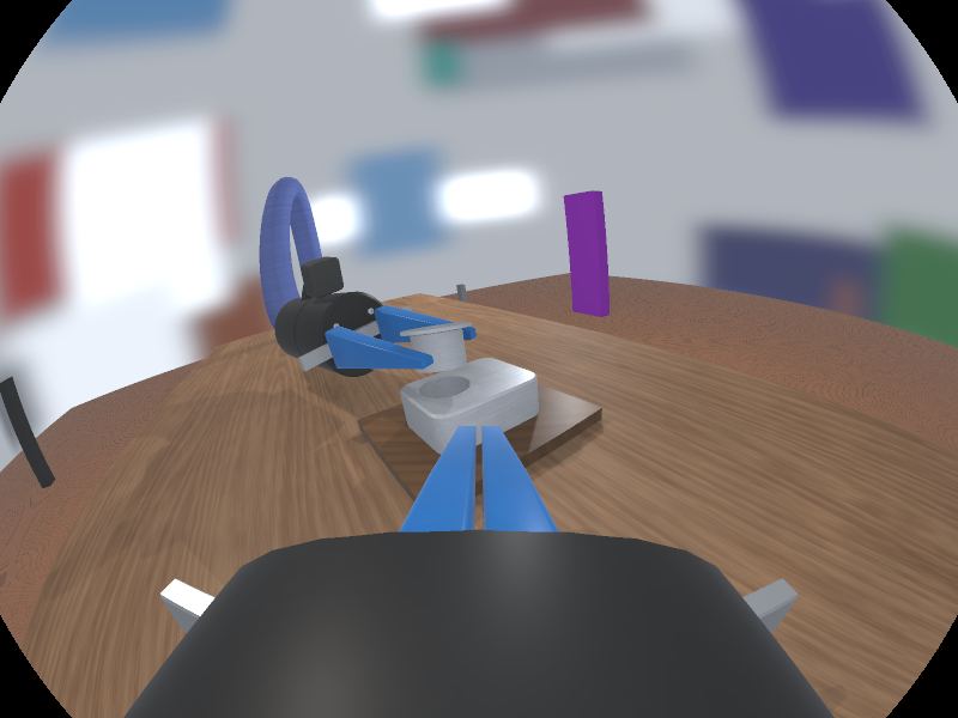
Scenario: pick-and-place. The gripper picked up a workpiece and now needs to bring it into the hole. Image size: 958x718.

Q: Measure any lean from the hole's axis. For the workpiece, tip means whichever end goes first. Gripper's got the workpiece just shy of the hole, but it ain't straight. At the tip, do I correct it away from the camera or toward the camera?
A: Away
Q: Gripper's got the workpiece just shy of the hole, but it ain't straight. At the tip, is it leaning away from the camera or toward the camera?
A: Toward
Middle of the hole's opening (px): [444, 386]
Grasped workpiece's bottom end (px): [441, 366]
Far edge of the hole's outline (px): [442, 377]
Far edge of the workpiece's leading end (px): [440, 362]
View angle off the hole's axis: 67°
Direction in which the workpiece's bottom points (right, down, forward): [0.13, 0.98, 0.16]
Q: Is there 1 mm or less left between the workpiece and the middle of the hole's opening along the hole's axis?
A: No
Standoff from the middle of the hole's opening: 13 mm
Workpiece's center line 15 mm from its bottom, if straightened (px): [437, 343]
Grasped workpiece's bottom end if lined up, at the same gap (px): [441, 366]
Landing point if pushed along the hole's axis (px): [444, 386]
